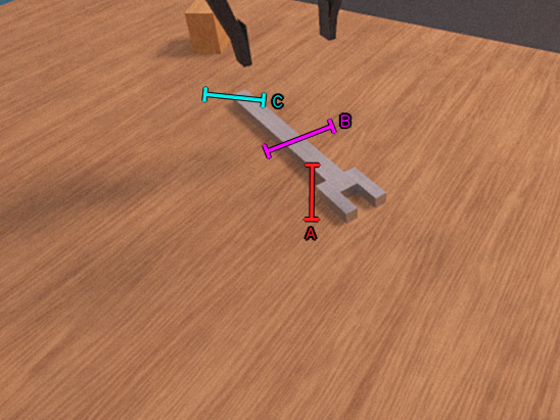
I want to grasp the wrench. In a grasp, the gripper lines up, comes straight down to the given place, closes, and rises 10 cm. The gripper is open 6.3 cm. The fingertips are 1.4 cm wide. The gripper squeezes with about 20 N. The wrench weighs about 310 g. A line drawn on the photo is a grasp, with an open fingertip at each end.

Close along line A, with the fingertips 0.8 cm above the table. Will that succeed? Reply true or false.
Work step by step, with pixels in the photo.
Open fingertips: [312, 164] and [311, 219]
Way in: a finger hits the wrench at [306, 162].
Answer: false
